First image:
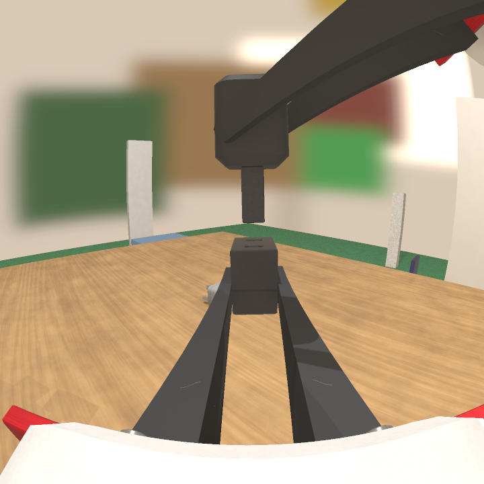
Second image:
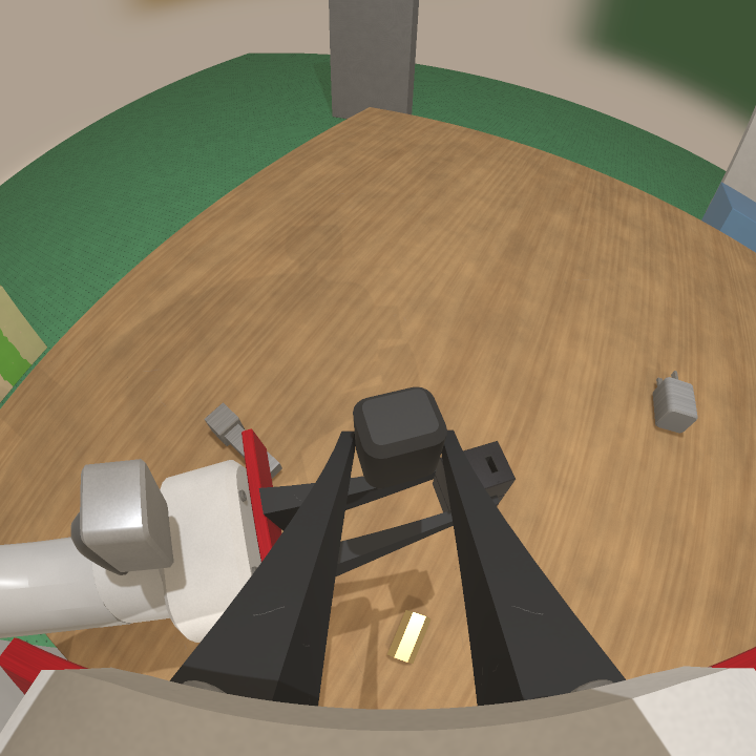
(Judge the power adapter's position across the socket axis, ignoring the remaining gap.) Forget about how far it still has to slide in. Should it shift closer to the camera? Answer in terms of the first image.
No
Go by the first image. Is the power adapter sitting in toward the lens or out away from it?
in
